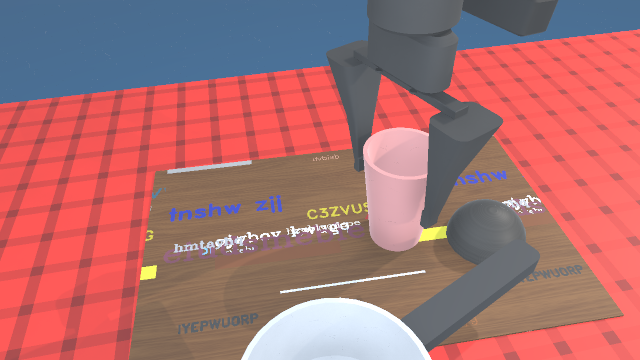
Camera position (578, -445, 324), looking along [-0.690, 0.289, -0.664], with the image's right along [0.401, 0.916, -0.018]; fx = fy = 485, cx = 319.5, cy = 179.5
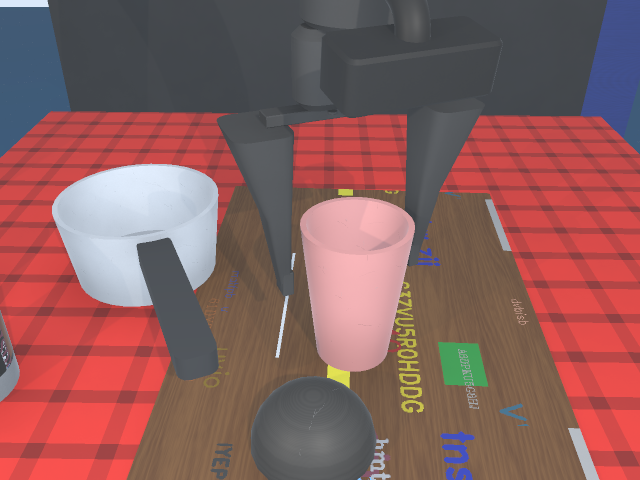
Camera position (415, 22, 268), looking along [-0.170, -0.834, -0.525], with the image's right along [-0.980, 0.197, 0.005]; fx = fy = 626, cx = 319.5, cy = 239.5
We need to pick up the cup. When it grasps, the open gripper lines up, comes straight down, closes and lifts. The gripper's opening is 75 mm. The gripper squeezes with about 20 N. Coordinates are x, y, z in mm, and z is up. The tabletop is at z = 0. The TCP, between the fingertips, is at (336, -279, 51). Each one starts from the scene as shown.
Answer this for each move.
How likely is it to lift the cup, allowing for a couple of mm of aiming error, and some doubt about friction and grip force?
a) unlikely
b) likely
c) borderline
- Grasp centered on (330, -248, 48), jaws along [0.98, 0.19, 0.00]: c
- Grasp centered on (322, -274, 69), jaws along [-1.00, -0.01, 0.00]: a
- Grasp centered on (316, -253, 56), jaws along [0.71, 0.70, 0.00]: a
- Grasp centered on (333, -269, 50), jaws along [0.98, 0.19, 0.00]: b
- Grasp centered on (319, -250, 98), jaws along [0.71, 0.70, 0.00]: a
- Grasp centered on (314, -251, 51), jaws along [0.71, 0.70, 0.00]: a
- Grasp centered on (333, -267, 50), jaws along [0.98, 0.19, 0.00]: b
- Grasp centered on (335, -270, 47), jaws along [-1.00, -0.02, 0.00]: b
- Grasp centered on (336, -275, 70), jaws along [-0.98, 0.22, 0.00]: b
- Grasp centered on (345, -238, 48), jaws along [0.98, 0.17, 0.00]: a
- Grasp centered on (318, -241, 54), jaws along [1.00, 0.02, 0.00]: a
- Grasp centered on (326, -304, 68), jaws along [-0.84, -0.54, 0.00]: a
